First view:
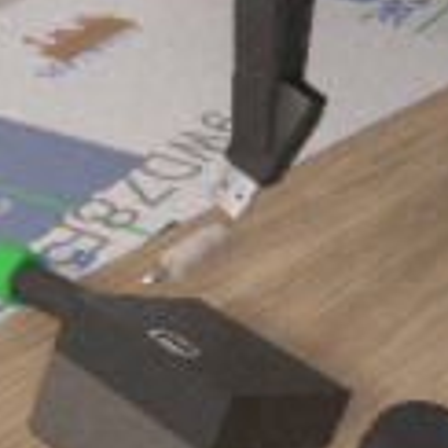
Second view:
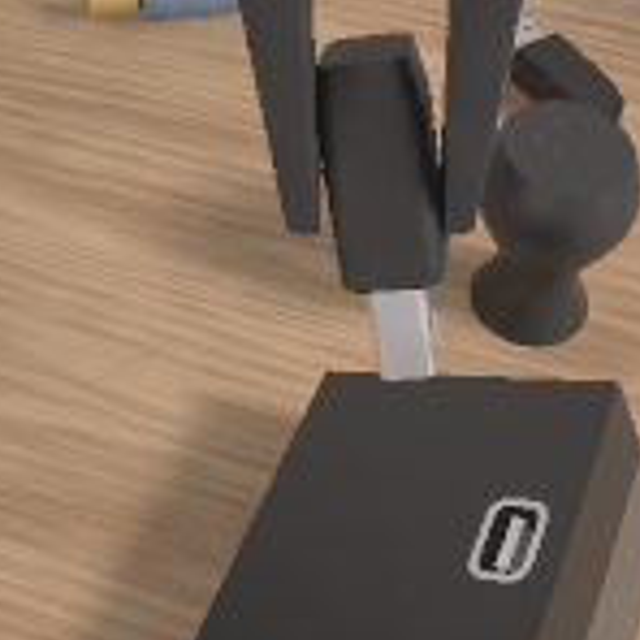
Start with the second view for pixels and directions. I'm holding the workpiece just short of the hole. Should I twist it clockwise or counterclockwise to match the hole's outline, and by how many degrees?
Clockwise, 20 degrees.

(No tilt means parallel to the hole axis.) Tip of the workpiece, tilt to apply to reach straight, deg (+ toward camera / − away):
-11°

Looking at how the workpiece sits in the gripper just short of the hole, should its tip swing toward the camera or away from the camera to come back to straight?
Its tip should swing 11° away from the camera.

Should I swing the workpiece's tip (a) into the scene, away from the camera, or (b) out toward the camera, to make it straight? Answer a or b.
a

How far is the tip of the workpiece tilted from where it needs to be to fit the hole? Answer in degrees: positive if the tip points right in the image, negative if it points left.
-17°

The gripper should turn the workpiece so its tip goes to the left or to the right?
So the tip goes to the right.
